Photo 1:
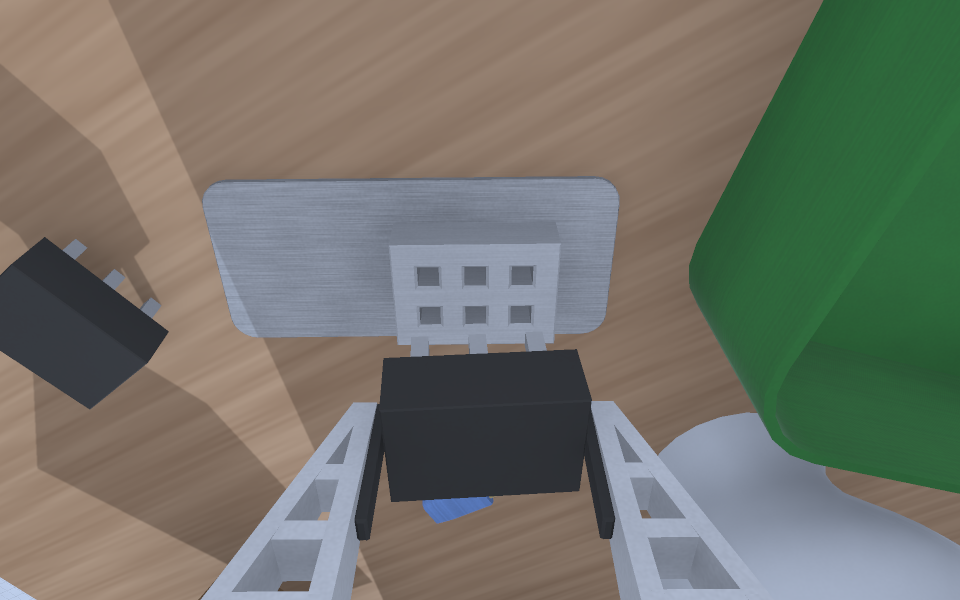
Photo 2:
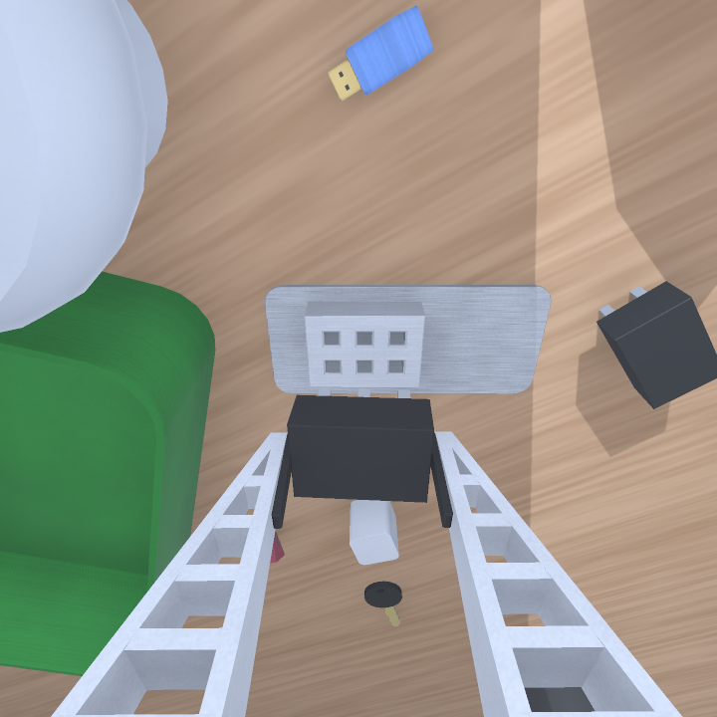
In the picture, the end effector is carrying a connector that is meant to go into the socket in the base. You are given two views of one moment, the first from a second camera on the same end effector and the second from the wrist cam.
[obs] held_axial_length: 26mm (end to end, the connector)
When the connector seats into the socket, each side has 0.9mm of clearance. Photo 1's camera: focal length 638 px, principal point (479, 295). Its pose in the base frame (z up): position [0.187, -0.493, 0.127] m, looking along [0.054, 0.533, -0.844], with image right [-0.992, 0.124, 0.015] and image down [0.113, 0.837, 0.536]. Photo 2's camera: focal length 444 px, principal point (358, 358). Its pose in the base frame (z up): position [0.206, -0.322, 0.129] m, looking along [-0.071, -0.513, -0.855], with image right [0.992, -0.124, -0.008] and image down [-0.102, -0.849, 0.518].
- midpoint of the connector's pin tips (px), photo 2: (364, 409)
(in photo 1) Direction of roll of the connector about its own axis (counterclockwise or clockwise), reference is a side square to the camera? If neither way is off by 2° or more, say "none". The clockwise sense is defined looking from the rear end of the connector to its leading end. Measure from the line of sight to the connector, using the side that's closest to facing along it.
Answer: clockwise
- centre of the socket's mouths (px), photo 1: (475, 297)
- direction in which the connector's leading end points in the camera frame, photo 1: [-0.07, -0.57, 0.82]
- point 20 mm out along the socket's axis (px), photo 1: (476, 343)
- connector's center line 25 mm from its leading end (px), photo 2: (360, 464)
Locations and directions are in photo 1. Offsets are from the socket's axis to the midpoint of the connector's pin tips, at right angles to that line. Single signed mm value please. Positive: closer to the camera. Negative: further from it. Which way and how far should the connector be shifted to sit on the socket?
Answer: -2.5
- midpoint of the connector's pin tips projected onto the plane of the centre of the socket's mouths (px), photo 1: (475, 289)
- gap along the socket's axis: 30.1 mm
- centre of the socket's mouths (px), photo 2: (364, 353)
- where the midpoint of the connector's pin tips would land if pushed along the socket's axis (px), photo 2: (364, 359)
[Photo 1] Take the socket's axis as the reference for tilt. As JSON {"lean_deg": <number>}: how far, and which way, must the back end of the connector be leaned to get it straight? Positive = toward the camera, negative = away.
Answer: {"lean_deg": 2.8}
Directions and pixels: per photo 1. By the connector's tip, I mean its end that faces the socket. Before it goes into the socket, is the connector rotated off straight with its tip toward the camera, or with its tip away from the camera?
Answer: It's rotated with its tip toward the camera.
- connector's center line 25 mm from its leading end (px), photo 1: (486, 451)
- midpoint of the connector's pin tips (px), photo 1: (477, 362)
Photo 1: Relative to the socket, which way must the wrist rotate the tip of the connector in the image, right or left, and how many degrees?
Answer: Right, 3.0 degrees
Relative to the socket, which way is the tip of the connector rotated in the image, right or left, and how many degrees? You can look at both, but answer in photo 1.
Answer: Left, 3.0 degrees
